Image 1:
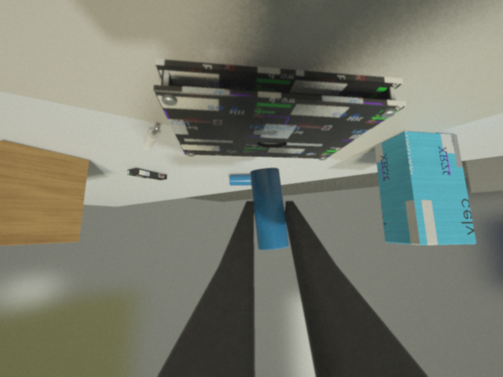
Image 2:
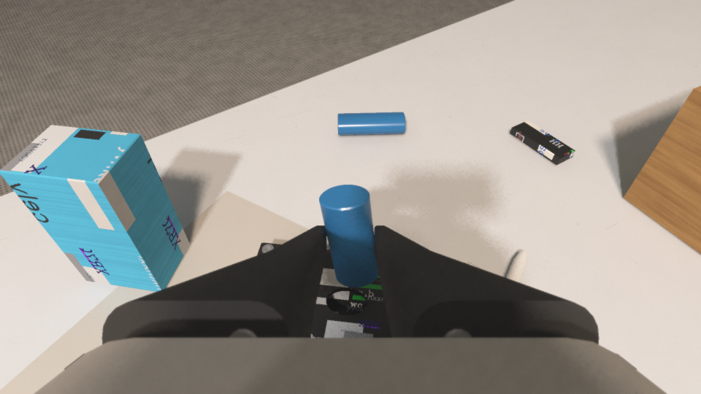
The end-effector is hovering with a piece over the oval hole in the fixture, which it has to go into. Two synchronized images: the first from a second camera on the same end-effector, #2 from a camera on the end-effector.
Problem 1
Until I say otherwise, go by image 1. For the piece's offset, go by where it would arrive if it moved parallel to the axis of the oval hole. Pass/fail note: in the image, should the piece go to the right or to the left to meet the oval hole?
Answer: To the right
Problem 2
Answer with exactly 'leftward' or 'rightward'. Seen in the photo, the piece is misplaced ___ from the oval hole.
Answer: leftward
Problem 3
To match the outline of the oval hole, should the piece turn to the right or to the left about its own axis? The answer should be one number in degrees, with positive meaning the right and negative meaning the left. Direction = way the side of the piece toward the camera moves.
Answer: 7.5
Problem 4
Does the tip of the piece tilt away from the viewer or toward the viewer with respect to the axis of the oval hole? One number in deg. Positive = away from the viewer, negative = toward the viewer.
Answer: -2.7
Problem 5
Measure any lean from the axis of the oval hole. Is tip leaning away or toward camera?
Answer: toward
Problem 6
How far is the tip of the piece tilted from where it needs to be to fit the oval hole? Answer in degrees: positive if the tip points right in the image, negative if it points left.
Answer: -5.6°
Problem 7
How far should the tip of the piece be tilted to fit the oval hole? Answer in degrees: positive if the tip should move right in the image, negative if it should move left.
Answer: +5.6°
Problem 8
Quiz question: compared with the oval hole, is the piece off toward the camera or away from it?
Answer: Away from it
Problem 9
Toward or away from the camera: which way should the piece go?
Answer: Toward the camera
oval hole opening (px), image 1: (271, 144)
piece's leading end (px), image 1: (264, 170)
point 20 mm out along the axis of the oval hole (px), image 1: (272, 172)
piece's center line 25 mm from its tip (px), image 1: (268, 206)
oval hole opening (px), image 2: (346, 301)
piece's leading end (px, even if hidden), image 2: (357, 275)
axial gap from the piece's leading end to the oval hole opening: 17.3 mm
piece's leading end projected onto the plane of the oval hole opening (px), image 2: (356, 294)
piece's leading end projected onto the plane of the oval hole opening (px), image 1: (263, 146)
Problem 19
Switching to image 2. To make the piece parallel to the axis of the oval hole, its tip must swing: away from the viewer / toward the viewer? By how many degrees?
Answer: 2.3° away
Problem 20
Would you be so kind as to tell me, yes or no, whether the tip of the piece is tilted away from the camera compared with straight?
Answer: No
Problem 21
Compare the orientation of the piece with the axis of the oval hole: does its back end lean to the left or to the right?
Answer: left
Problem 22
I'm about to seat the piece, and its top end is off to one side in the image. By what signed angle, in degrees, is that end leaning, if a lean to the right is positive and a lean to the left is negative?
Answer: -5.8°
